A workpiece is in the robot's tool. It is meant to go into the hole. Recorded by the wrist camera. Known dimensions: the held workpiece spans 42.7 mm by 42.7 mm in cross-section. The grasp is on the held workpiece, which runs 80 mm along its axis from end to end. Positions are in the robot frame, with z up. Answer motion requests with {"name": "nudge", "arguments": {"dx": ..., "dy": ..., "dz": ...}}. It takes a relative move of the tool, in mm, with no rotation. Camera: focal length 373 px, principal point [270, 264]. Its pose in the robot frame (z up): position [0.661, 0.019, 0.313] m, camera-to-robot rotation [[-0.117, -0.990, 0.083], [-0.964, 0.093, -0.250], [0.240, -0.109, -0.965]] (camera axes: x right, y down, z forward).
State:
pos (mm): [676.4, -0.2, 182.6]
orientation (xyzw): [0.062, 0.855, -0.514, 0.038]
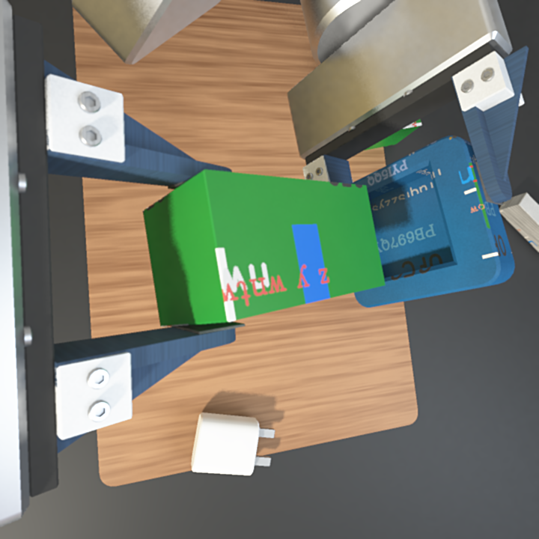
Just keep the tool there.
{"name": "nudge", "arguments": {"dx": 0.0, "dy": 0.0, "dz": 0.0}}
